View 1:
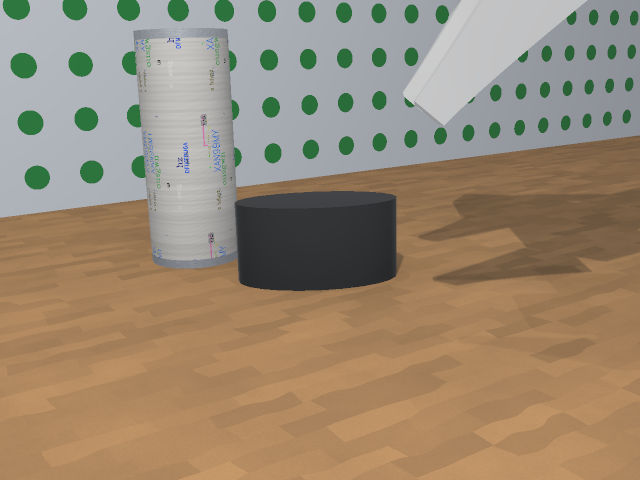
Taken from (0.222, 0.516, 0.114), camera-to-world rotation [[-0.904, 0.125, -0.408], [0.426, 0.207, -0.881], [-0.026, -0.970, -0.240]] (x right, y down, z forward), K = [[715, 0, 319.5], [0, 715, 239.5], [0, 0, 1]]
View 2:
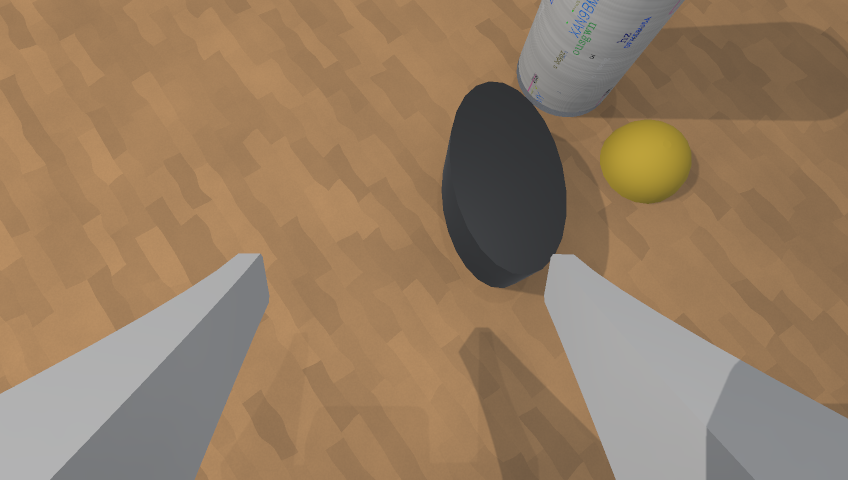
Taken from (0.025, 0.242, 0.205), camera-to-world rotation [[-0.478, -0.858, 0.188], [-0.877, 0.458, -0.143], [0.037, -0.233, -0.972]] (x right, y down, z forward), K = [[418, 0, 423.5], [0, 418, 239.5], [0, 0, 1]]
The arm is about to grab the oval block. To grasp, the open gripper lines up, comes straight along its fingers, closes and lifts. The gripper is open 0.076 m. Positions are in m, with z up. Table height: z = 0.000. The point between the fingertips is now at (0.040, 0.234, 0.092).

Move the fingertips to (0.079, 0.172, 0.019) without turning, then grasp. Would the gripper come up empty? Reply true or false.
false

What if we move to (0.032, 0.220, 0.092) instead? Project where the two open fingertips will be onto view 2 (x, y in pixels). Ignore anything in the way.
(328, 276) and (606, 276)

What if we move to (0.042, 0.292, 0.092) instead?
(47, 378) and (355, 375)

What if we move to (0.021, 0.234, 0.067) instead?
(317, 340) and (554, 339)

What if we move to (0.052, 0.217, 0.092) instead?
(308, 209) and (577, 211)

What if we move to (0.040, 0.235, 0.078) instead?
(279, 284) and (530, 284)

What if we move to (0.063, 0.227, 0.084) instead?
(269, 202) and (519, 203)

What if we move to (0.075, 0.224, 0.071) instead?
(273, 179) and (498, 181)
